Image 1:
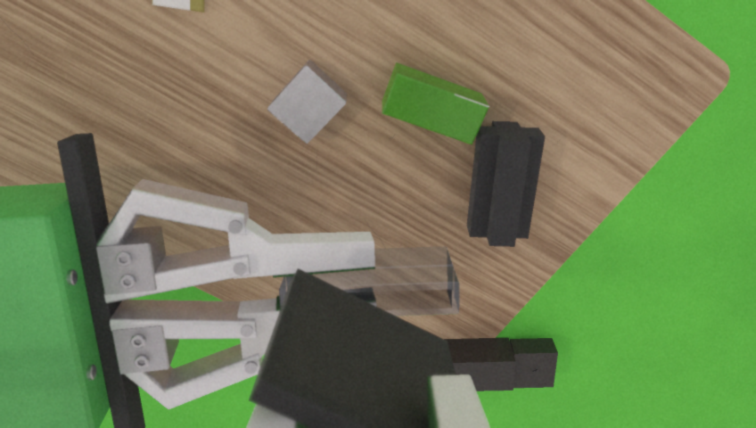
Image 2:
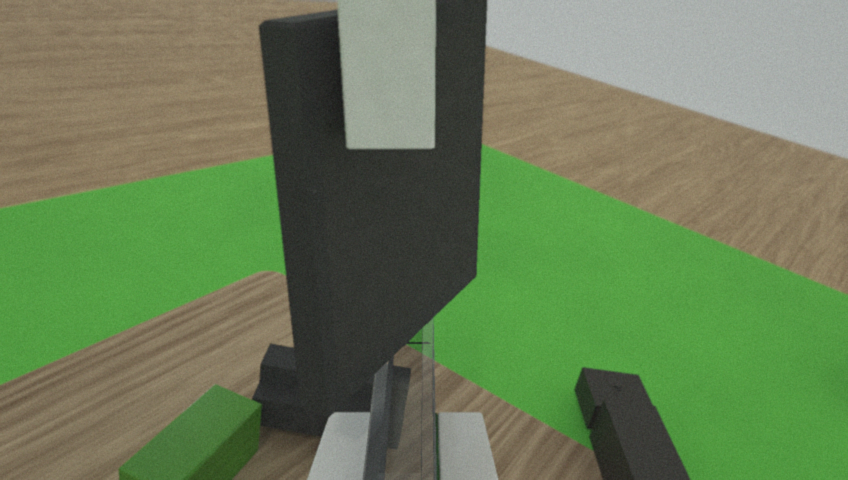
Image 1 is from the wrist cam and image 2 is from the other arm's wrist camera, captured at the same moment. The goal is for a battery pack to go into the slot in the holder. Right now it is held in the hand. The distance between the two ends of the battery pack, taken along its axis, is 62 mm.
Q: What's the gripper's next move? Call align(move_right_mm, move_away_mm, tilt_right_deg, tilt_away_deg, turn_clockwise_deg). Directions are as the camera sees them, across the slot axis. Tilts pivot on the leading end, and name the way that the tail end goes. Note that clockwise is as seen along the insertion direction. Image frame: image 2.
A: align(0.3, -0.2, 0, 0, -30)
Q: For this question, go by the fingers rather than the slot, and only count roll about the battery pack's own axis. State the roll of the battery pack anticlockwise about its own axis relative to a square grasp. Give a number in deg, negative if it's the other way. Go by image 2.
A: -30
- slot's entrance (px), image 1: (369, 301)
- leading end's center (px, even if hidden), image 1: (369, 311)
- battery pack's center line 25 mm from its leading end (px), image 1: (369, 352)
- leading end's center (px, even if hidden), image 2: (402, 333)
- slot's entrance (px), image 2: (404, 368)
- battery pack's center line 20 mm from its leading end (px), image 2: (400, 244)
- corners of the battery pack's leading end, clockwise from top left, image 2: (305, 407), (454, 274), (472, 279), (328, 417)
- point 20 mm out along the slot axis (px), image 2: (403, 283)
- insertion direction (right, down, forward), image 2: [0.00, 0.90, 0.43]
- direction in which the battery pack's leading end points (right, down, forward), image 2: [0.00, 0.90, 0.43]
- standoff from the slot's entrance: 8.5 mm
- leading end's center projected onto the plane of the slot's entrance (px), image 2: (403, 367)
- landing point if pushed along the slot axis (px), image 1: (370, 300)
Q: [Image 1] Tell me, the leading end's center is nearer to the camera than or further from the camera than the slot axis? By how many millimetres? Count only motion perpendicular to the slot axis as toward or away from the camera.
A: 0.4 mm nearer
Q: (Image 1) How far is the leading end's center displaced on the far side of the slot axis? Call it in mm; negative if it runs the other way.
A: -0.4
